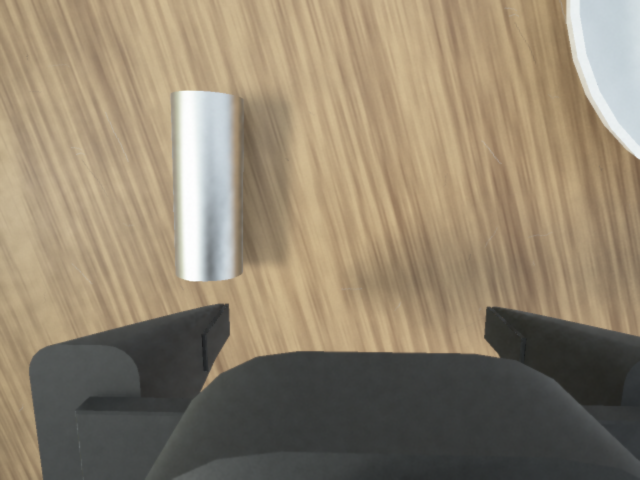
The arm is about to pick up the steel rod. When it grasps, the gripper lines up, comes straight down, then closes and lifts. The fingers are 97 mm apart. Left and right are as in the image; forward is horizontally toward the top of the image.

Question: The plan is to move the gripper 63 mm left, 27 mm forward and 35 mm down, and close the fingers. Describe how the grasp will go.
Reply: It's held firmly, and lifts cleanly.

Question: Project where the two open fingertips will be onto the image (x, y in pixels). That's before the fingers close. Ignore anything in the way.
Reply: (111, 233) and (321, 235)

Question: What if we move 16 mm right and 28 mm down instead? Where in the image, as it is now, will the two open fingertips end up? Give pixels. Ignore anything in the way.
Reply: (279, 296) and (497, 299)

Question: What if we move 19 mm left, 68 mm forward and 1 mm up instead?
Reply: (168, 138) and (444, 138)

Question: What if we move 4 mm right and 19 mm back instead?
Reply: (242, 365) and (492, 369)

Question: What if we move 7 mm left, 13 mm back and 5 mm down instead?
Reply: (217, 344) and (460, 347)

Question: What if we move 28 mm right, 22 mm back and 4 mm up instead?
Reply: (302, 378) and (559, 382)

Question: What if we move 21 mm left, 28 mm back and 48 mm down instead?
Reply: (213, 336) and (403, 338)
